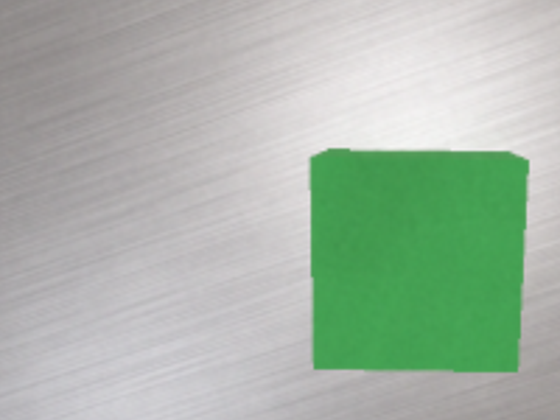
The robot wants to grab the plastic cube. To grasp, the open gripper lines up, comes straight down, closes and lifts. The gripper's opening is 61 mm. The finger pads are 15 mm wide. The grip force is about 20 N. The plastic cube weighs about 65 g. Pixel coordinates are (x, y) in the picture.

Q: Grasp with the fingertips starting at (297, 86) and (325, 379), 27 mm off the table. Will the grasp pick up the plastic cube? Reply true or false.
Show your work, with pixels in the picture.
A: Way in: clear.
The fingers overlap it by 15 mm from their tips.
Width at the pads: 42 mm
Once gripped, the pads press on it head-on.
Weight: about 65 g
Center of mass: (417, 253), 20 mm horizontally from the middle of where it's gripped
The pads can hold that.
Answer: true
